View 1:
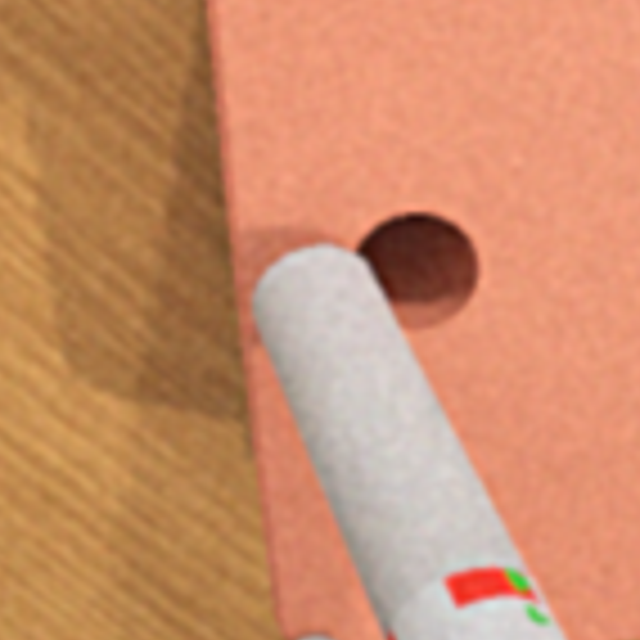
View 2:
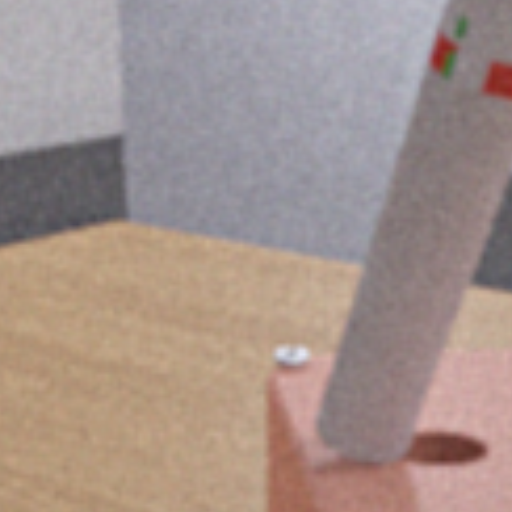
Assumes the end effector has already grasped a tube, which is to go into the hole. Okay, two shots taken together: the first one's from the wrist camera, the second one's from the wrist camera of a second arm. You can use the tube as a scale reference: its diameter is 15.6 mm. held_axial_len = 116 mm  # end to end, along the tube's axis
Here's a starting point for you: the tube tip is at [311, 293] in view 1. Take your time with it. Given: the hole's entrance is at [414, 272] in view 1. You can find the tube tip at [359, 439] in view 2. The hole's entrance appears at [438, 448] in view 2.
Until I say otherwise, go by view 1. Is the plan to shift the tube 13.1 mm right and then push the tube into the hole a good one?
No. Tilt the tube's back end 12° left and 14° towards the camera, pivoting on its leading end. Then make that move, and slide it straight in.
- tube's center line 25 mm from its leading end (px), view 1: [368, 418]
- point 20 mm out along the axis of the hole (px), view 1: [428, 339]
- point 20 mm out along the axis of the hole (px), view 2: [445, 325]
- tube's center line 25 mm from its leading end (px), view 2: [407, 298]
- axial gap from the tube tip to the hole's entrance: 2.3 mm
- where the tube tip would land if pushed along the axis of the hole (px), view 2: [358, 453]
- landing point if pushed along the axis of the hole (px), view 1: [311, 286]
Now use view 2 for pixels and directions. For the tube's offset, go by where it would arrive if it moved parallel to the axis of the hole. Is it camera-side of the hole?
Yes.
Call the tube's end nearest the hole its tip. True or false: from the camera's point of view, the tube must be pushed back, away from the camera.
True
